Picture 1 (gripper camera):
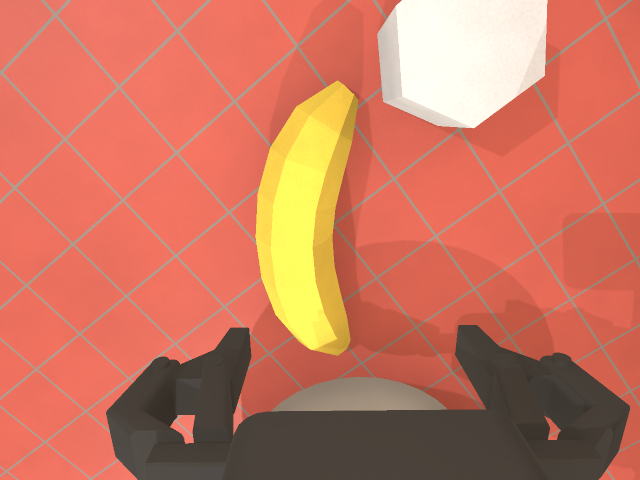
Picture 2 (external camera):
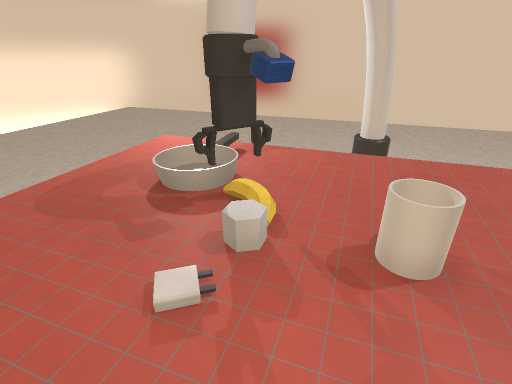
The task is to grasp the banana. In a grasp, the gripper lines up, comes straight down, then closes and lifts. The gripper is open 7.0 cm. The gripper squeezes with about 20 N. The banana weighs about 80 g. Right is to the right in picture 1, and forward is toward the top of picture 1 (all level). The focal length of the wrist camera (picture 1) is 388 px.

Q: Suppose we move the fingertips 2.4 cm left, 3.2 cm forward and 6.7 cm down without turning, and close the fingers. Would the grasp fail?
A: No

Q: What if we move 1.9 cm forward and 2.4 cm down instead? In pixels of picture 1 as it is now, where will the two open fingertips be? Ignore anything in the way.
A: (258, 266) and (440, 263)
